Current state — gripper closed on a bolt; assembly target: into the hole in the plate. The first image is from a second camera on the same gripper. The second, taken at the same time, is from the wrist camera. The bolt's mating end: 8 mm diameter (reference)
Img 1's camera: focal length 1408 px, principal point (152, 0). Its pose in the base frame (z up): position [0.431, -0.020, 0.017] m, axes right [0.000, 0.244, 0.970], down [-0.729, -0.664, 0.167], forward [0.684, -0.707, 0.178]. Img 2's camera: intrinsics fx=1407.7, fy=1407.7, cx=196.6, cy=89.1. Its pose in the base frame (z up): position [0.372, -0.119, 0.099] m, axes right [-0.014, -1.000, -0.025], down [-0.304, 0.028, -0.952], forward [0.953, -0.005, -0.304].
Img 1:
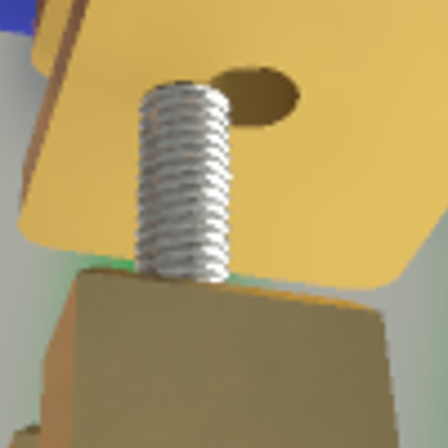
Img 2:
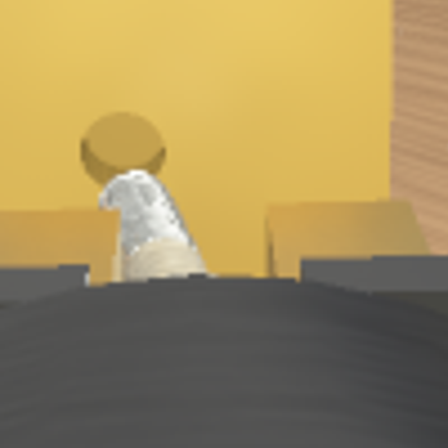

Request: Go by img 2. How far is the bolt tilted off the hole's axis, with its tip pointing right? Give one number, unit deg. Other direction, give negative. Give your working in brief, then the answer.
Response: Tip at (133, 205)
10 mm back along its center line: (149, 242)
If it were straight, that would be at (130, 245)
The difference has a component of 18.0 px right
At about 10.23 px/mm, that's 18.0 / 10.23 = 1.8 mm
Its back end leans asin(1.8 / 10) = 10° that way, so its tip points left
Answer: -10

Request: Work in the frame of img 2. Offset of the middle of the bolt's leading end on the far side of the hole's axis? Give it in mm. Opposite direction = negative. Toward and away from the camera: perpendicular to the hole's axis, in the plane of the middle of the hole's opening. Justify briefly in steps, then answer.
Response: Img 2: tip at (133, 205), hole at (122, 152)
Img 1: tip at (184, 101), hole at (249, 98)
Let g be the gap along the axis, d the offset away from img 2's camera, and s the offset to the right in img 2
s ≈ 1.7 mm
In img 2 it looks 5.4 mm out along the axis: 0.35 g + 0.94 d - 0.02 s = 5.4
In img 1 it looks 0.0 mm out along the axis: 0.78 g - 0.28 d + 0.57 s = 0.0
Solving: g = 0.7 mm, d = 5.5 mm
Answer: 5.5

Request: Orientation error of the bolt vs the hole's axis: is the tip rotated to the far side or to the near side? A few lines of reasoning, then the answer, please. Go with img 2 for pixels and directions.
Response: Tip at (133, 205)
10 mm back along its center line: (149, 242)
If it were straight, that would be at (130, 245)
The difference has a component of 3.5 px to the near side
At about 9.41 px/mm, that's 3.5 / 9.41 = 0.4 mm
Its back end leans asin(0.4 / 10) = 2° that way, so its tip points to the far side
Answer: Far side

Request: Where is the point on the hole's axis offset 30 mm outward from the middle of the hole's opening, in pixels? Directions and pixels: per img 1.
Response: (268, 413)

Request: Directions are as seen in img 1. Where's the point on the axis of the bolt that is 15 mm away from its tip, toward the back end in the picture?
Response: (181, 262)

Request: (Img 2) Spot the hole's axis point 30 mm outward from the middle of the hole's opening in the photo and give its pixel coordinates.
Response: (109, 276)

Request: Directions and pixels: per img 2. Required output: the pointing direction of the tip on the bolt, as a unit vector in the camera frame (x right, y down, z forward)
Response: [-0.19, -0.28, 0.94]

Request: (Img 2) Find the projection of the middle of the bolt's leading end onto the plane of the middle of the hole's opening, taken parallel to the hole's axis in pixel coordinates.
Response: (134, 203)

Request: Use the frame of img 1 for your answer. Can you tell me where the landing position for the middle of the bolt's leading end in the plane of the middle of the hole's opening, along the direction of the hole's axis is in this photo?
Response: (184, 94)
